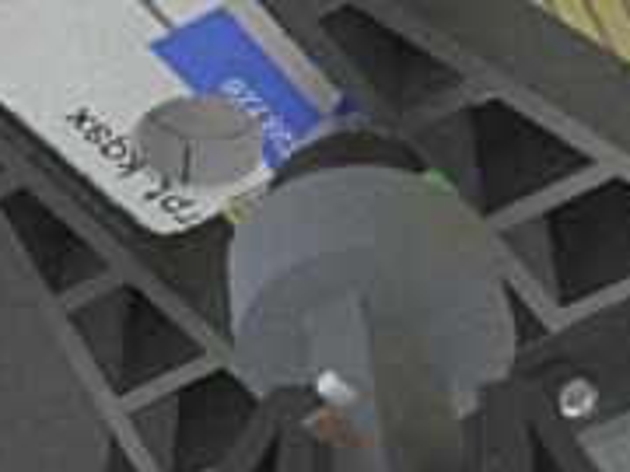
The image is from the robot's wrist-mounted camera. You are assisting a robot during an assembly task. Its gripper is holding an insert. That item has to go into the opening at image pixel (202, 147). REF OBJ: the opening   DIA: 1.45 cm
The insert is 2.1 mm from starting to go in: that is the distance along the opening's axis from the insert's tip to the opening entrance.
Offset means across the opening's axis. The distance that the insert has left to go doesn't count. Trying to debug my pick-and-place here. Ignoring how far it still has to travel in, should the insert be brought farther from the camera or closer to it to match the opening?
Farther
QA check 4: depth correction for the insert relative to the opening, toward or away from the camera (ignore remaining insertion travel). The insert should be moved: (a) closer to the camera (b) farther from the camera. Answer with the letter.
b
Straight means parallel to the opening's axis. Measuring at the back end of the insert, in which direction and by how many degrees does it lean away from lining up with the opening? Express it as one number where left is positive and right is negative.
-5°
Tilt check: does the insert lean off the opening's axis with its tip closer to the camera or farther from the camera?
Farther
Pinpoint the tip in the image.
[340, 138]
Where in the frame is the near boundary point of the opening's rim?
[200, 99]
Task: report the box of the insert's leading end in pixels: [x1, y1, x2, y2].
[309, 115, 371, 161]
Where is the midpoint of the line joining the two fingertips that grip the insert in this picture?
[405, 450]
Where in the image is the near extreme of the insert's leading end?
[341, 115]
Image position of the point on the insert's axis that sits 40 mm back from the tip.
[393, 432]
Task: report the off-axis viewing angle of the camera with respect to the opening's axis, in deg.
44°
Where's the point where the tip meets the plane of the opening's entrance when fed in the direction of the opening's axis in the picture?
[340, 125]
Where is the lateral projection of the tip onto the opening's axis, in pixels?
[201, 160]
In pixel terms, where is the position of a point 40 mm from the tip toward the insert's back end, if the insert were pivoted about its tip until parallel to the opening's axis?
[354, 446]
